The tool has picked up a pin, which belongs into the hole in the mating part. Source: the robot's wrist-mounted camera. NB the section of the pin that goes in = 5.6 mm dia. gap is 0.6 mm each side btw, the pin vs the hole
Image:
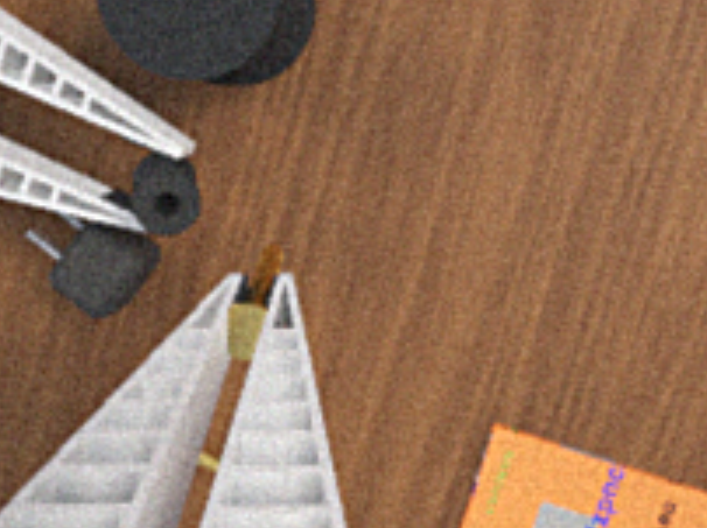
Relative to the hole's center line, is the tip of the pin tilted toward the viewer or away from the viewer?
Away
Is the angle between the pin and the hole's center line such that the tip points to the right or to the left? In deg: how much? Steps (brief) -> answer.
Tip at [276, 243]
30 mm back along its center line: [260, 294]
If it were straight, that would be at [295, 292]
The difference has a component of 35.1 px to the left
At about 4.6 px/mm, that's 35.1 / 4.6 = 7.6 mm
Its tail end leans asin(7.6 / 30) = 15° that way, so its tip points to the right
Answer: 15° right
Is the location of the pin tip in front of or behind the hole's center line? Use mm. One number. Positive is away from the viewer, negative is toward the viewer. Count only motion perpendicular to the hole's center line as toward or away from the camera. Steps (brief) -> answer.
Tip at [276, 243], hole at [166, 204]
Gap along the axis ≈ 9.8 mm
Pushed straight in, it lands at [270, 229]
Its miss has a component of 48.9 px away from the viewer
Scale that way ≈ 3.62 px/mm
Offset = 48.9 / 3.62 = 13.5 mm
Answer: 13.5
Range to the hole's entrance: 21.8 cm
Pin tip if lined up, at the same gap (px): [167, 217]
